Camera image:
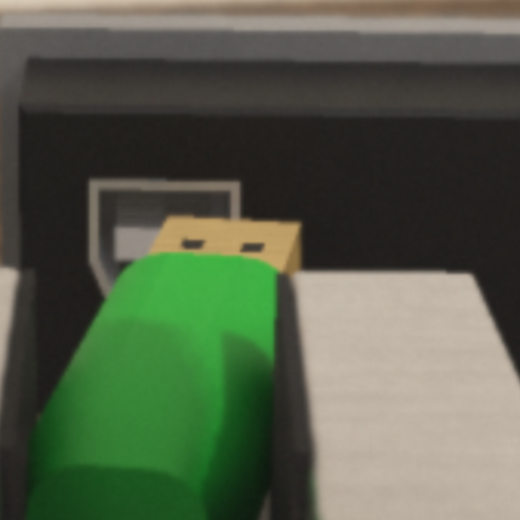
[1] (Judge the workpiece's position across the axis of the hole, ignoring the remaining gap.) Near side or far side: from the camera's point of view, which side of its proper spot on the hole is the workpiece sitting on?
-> Near side

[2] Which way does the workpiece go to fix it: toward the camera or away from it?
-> Away from the camera, 3 mm.

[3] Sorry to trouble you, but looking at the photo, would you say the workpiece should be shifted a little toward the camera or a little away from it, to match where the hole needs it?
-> away

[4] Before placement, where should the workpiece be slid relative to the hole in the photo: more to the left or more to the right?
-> It should be slid more to the left.

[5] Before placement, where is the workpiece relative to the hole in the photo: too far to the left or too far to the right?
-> It's too far to the right.

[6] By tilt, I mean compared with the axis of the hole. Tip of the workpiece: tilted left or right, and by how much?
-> Right by 9°

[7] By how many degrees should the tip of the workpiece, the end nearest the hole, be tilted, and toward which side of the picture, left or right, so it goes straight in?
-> 9° to the left
